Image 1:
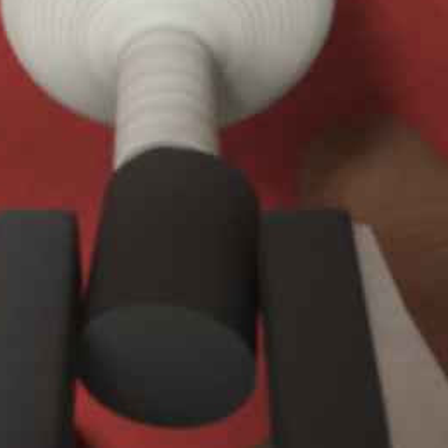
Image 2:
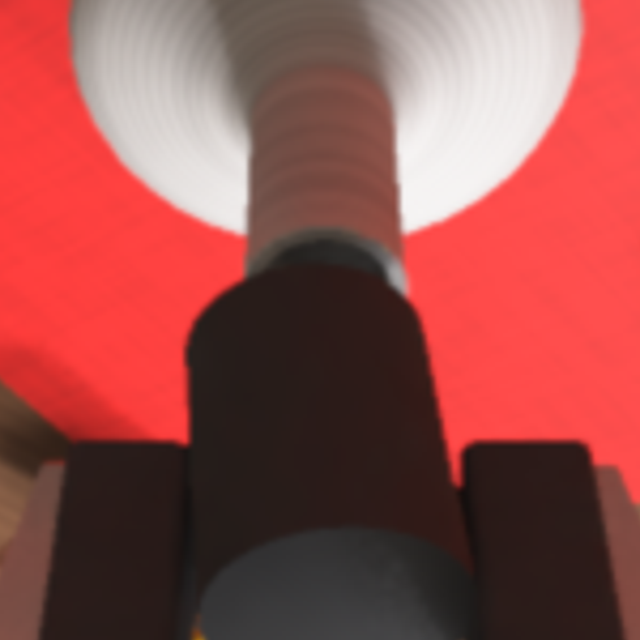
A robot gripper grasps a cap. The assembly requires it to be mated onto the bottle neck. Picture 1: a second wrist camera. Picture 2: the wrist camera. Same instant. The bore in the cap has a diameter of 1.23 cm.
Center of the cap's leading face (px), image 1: (181, 207)
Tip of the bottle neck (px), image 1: (167, 178)
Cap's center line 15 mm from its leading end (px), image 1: (168, 325)
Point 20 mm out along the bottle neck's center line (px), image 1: (169, 343)
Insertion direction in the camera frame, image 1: [0.08, -0.61, 0.79]
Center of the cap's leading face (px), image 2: (303, 347)
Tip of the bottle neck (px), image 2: (324, 291)
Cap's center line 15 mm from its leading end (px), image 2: (328, 543)
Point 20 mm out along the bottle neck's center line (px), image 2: (327, 532)
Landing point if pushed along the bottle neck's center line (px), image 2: (303, 298)
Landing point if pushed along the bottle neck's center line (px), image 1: (180, 173)

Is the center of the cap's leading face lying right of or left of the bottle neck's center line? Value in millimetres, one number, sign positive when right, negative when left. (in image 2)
-1

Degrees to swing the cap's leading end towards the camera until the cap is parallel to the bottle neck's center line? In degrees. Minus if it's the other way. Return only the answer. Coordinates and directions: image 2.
-4

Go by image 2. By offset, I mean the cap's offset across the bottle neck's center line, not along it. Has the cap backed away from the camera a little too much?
Yes

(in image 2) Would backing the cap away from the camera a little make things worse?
Yes

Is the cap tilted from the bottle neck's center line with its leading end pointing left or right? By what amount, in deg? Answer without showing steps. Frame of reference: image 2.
Left, 5 degrees

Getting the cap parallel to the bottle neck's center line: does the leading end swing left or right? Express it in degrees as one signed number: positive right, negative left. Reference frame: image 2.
+5
